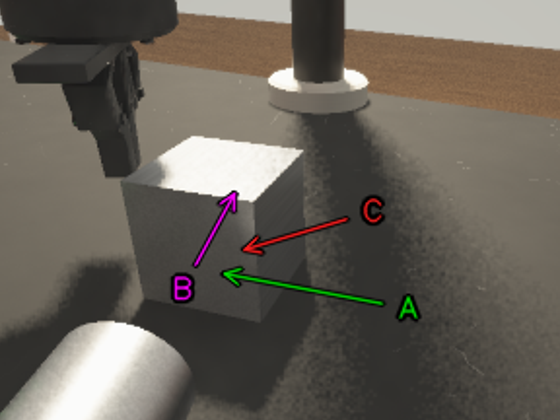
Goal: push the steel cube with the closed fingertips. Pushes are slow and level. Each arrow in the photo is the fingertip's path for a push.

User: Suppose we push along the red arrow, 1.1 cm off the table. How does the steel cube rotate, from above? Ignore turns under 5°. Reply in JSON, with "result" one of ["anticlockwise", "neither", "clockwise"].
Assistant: {"result": "clockwise"}
